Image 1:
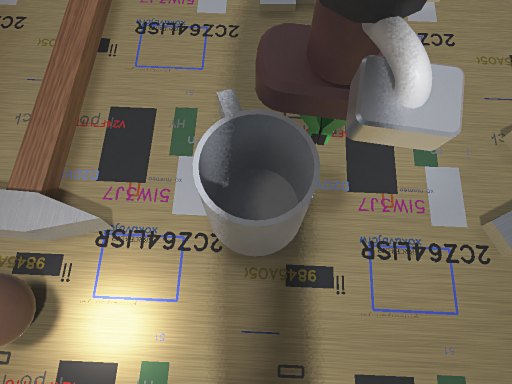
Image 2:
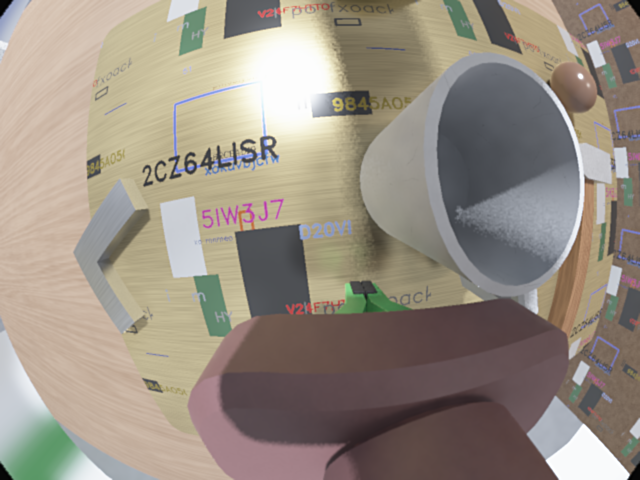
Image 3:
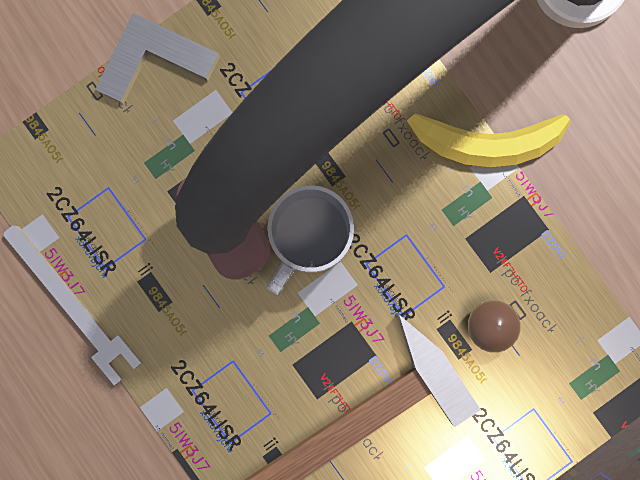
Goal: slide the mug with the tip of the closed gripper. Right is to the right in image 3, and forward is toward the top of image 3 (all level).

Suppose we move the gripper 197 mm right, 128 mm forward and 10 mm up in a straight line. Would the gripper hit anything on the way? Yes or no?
Yes
